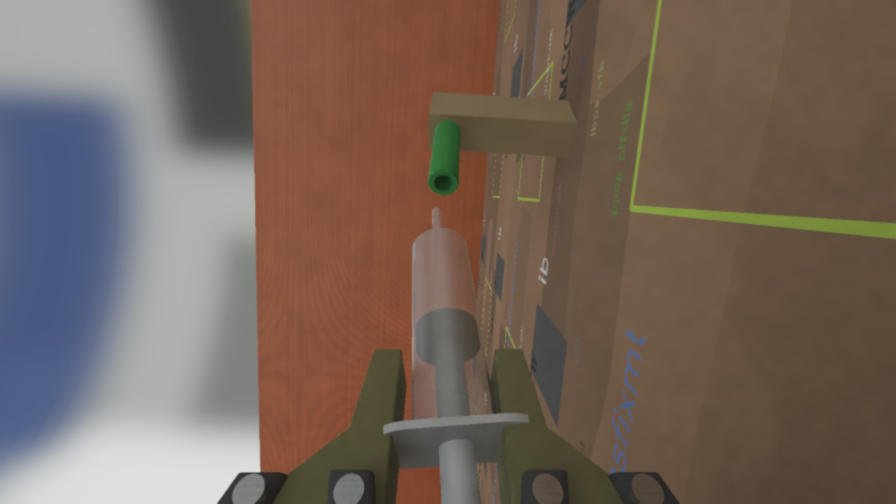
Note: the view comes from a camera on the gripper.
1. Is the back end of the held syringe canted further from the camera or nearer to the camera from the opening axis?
Nearer

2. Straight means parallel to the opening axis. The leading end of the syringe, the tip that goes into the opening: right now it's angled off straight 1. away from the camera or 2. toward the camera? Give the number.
1

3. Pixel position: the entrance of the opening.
(443, 183)

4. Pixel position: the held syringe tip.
(436, 211)

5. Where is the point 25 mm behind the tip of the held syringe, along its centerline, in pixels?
(440, 258)

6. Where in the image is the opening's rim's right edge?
(452, 184)

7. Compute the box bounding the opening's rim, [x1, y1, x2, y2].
[433, 175, 452, 191]

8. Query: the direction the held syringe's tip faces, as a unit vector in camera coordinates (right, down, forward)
[-0.07, -0.65, 0.75]

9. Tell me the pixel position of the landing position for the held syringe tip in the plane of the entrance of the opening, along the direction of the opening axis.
(439, 183)

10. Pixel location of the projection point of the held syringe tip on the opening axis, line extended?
(440, 211)
